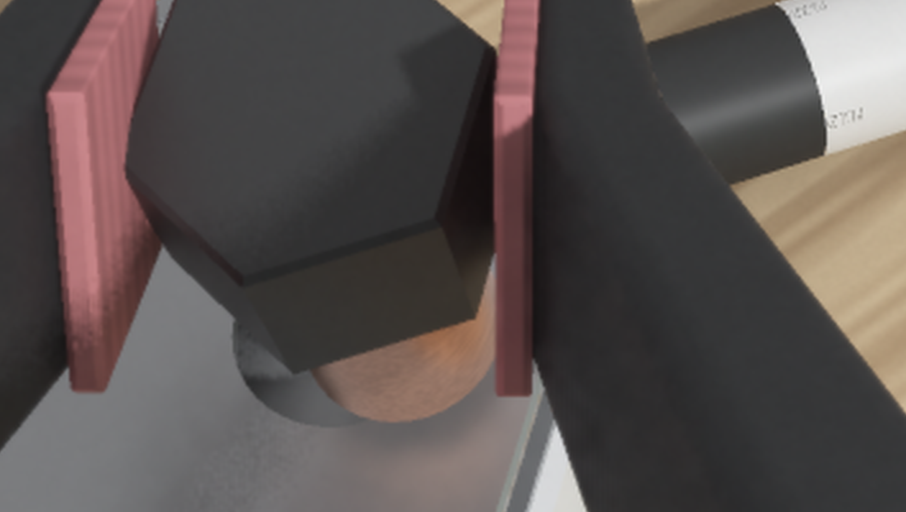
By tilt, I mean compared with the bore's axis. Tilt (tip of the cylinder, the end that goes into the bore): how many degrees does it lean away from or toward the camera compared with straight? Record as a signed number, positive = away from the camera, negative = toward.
2°
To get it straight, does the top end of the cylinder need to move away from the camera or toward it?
Away
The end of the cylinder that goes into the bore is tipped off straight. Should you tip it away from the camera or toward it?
toward
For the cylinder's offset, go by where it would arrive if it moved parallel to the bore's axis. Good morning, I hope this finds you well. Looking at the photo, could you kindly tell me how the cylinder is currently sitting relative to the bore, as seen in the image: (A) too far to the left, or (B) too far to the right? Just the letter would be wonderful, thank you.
B
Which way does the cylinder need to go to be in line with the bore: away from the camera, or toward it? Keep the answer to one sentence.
It needs to go away from the camera.
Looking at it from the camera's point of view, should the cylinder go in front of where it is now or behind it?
behind
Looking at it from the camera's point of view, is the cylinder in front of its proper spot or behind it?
front
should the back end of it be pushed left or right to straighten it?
right
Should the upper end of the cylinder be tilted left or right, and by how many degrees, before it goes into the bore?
Right, 4 degrees
